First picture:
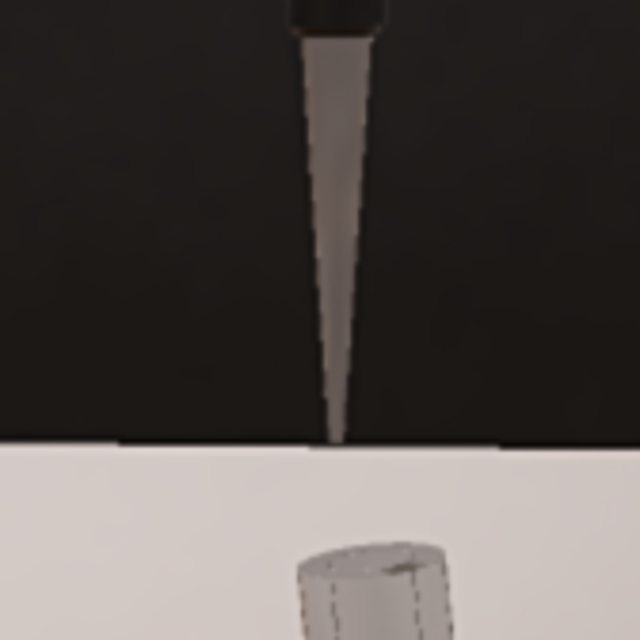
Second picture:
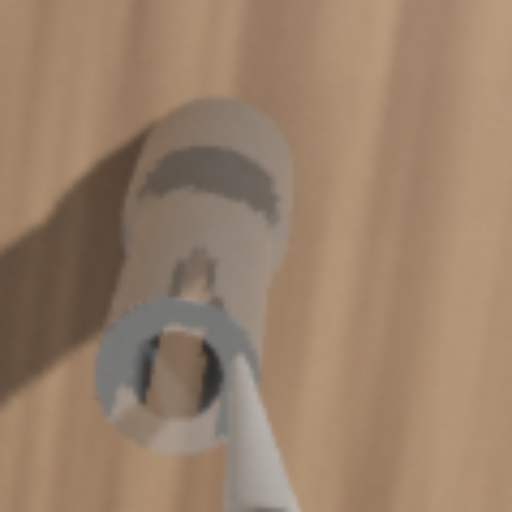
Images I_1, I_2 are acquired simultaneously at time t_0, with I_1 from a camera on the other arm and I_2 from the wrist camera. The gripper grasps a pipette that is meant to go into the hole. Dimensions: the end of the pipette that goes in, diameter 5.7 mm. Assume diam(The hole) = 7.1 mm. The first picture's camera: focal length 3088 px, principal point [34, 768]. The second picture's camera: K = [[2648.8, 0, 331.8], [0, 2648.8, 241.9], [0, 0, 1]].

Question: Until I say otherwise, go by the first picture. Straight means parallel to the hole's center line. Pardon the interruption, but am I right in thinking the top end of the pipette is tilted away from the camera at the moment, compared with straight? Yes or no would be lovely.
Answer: Yes

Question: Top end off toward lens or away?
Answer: away

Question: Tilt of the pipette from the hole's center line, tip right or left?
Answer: left

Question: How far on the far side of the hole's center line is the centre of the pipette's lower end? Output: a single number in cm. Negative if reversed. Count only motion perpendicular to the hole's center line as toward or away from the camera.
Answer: +0.6

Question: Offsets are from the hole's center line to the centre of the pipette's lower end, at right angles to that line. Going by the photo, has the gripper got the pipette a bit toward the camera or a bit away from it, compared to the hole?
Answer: A bit away from the camera, 6 mm.

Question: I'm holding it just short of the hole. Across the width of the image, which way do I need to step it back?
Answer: To the right.
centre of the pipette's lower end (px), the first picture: [336, 442]
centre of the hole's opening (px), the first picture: [370, 560]
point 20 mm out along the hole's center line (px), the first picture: [347, 329]
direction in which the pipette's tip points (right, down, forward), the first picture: [0.02, 0.97, 0.24]
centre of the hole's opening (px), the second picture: [176, 376]
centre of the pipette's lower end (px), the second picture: [238, 361]
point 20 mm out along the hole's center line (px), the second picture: [160, 460]
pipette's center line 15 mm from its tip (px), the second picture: [250, 441]
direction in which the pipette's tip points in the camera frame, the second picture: [-0.09, -0.32, 0.94]
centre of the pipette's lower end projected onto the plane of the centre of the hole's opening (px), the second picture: [242, 326]
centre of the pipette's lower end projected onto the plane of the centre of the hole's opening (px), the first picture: [347, 546]
